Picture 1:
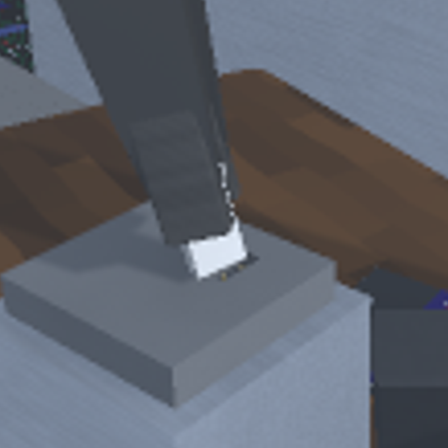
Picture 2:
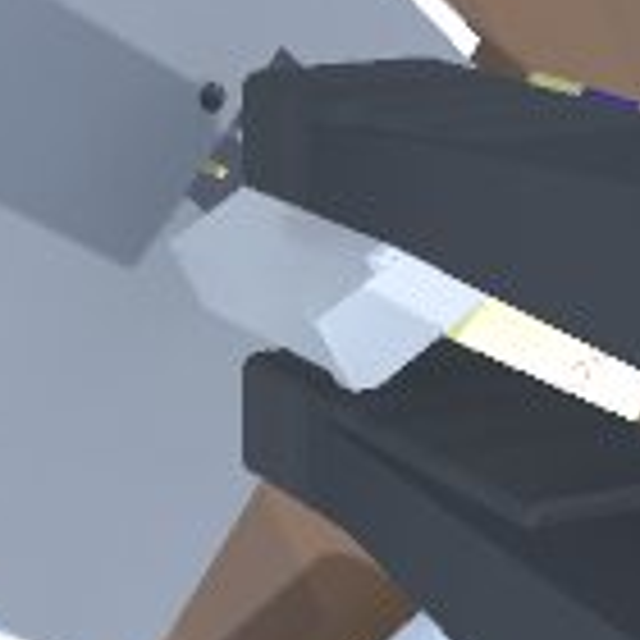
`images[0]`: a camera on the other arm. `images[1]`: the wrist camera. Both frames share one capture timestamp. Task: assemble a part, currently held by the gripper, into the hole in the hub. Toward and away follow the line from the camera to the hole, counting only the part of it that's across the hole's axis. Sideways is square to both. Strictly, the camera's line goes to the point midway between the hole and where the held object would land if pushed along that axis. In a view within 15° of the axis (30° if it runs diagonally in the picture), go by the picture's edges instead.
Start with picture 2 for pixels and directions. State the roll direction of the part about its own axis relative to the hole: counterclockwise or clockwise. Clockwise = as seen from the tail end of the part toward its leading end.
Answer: clockwise

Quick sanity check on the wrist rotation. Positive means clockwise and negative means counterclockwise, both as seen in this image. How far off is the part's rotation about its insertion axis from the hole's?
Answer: 20°

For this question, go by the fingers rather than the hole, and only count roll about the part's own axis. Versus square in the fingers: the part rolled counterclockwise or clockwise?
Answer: counterclockwise

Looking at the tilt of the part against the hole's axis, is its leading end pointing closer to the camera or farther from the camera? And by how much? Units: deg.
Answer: 14° farther

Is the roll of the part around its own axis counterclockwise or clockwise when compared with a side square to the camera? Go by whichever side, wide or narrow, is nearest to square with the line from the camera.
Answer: clockwise
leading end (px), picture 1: (218,265)
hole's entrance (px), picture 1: (232,265)
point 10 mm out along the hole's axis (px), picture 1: (230,227)
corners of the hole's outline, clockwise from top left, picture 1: (203,272), (241,249), (260,258), (222,281)
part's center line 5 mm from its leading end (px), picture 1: (212,245)
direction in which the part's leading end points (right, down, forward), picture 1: [0.23, 0.90, 0.36]
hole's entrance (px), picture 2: (258,141)
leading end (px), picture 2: (252,222)
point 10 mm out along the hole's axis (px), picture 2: (351,175)
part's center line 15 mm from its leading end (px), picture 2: (355,267)
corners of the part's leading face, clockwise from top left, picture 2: (166,242), (301,140), (335,204), (203,306)
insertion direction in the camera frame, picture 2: [-0.66, -0.09, 0.75]
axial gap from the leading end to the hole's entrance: 3.0 mm
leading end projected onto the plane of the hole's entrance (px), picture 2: (225,212)
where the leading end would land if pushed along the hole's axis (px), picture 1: (219,276)
